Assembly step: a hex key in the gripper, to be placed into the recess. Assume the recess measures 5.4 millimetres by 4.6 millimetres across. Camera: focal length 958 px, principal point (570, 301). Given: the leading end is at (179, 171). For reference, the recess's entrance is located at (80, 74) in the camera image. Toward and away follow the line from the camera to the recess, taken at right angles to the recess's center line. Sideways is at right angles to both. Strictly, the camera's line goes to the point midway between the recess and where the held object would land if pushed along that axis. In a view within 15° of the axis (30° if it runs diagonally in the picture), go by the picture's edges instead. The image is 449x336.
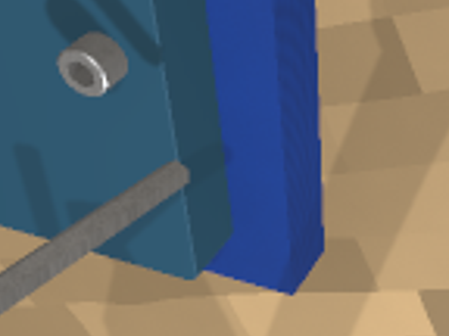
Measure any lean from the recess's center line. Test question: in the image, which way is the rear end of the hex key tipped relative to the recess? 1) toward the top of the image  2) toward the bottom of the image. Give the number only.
1
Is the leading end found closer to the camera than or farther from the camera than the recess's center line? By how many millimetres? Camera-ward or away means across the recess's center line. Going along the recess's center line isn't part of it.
closer, 6.6 mm
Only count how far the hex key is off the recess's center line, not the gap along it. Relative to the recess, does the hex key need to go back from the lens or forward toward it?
Back from the lens, 6.6 mm.
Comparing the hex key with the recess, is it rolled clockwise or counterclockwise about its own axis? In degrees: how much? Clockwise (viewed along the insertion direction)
Unclear from this view: somewhere between 14° clockwise and 25° counterclockwise. A closer look or another angle would help.
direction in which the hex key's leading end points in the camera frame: [0.29, -0.53, 0.80]
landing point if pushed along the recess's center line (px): (198, 151)
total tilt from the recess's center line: 9°
